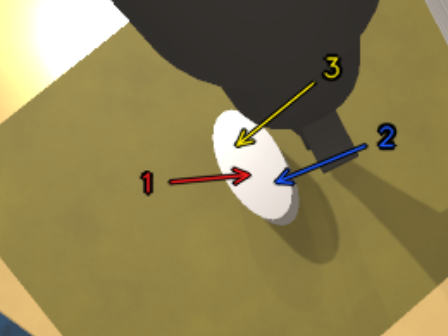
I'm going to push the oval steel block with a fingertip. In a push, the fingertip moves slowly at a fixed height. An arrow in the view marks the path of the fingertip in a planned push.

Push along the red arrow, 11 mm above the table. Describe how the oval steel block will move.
It slides along with almost no turn.
